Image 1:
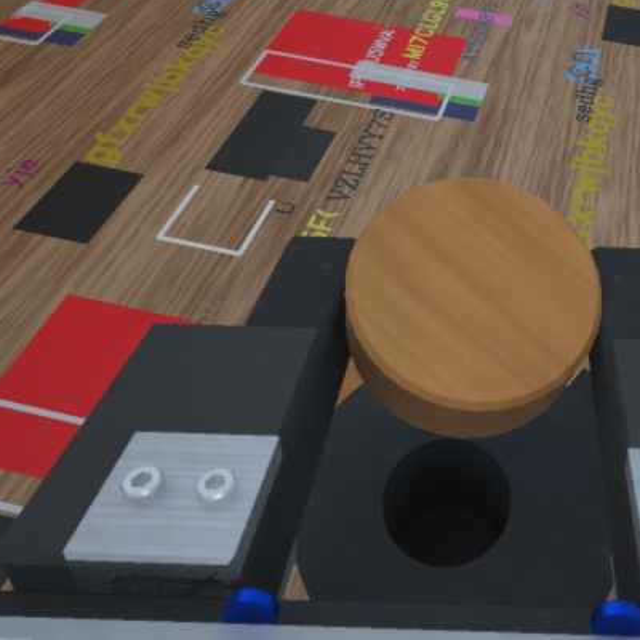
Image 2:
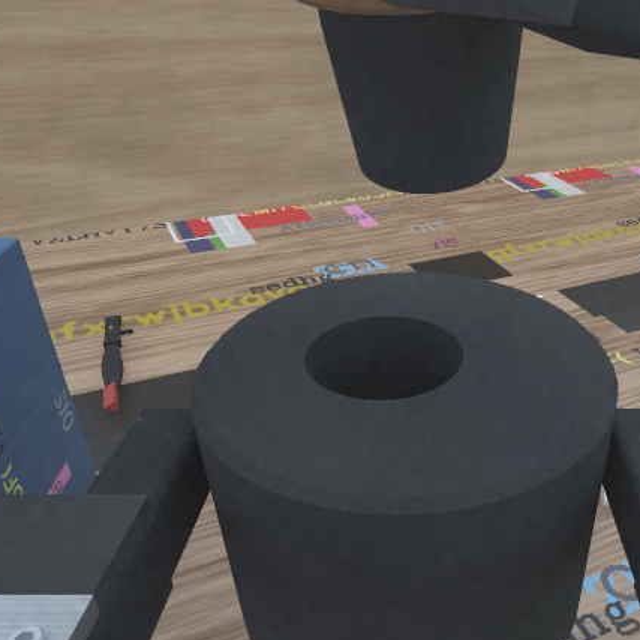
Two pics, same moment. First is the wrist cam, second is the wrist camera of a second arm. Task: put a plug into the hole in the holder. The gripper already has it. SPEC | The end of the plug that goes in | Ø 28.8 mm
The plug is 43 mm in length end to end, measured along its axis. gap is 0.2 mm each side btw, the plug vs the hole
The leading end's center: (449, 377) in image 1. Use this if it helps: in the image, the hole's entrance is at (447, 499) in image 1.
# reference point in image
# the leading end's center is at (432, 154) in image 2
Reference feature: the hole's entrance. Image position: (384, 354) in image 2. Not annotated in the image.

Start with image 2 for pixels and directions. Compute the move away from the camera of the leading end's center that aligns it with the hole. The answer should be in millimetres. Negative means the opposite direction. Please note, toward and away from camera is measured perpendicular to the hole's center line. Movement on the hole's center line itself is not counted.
-7
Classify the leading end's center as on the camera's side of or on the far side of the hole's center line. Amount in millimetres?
far side, 7 mm
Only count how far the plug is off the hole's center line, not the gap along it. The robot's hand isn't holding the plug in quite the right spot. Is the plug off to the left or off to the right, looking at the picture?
It's off to the right.
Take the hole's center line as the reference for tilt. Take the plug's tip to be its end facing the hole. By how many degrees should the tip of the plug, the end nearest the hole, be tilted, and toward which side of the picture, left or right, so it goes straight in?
4° to the left
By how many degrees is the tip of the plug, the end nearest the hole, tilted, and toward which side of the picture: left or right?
4° to the right
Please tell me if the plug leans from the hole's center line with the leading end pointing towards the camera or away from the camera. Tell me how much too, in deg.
away, 12 degrees
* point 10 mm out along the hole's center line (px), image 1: (446, 480)
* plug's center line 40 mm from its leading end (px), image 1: (475, 289)
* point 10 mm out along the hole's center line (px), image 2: (382, 305)
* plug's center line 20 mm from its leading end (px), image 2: (423, 22)
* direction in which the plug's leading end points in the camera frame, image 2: [0.06, 0.67, 0.74]
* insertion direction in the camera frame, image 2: [0.00, 0.81, 0.59]
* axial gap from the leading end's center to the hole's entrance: 34 mm
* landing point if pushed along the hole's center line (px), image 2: (432, 334)
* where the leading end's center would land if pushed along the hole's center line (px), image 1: (449, 450)
